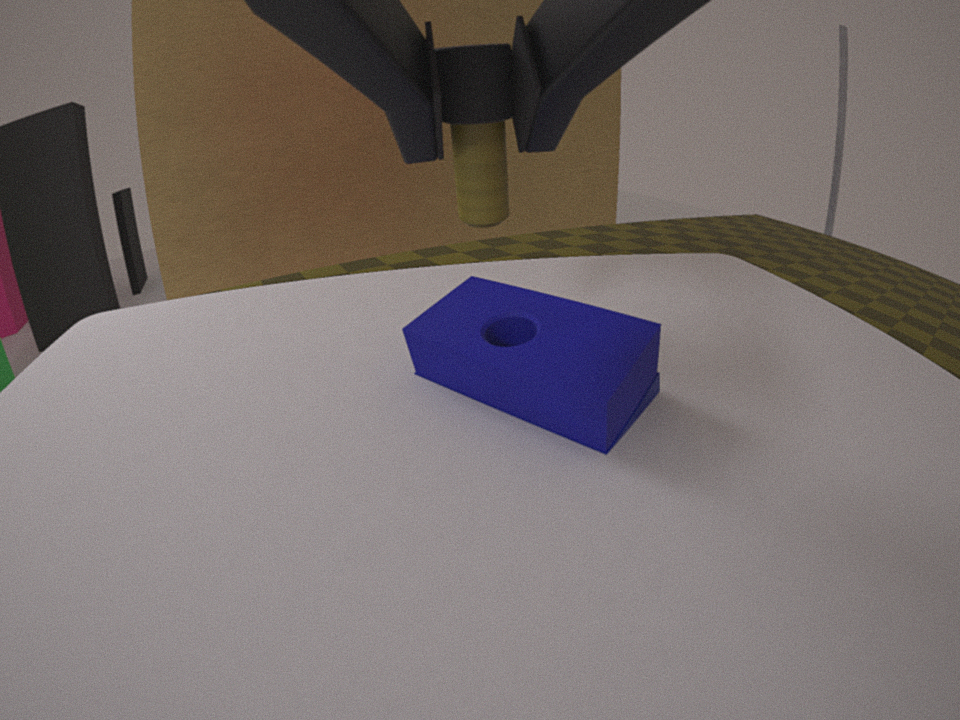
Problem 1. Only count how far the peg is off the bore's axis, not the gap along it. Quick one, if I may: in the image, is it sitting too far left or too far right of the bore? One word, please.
left
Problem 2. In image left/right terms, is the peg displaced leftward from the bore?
Yes
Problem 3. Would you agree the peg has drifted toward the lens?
No
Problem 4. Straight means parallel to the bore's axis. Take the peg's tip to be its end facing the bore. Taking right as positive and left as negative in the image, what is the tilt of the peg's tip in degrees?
-6°
